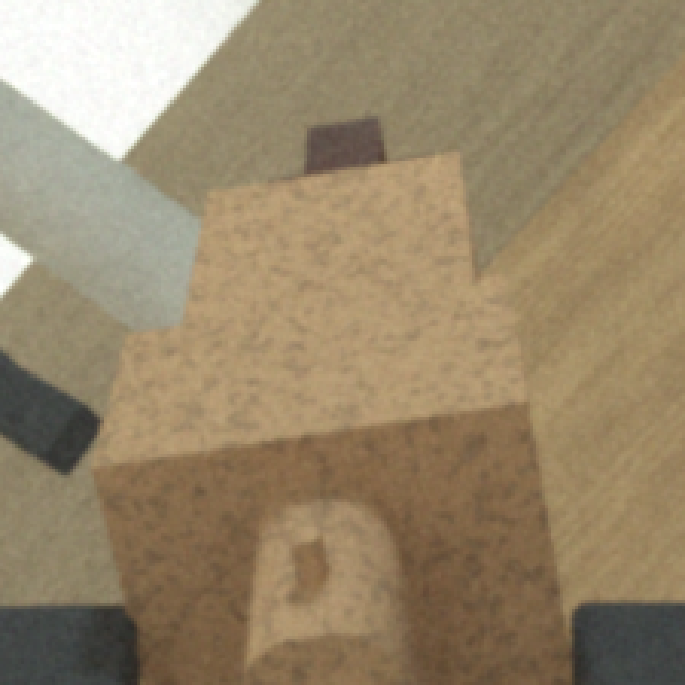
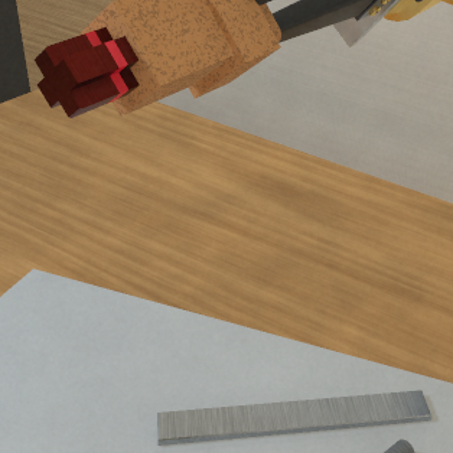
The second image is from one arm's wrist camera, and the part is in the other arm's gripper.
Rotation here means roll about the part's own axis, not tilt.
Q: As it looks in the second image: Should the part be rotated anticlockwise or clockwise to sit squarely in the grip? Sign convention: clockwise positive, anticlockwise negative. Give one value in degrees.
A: -10
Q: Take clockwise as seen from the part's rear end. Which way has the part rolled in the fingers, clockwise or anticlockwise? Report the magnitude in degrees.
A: Anticlockwise, 10 degrees
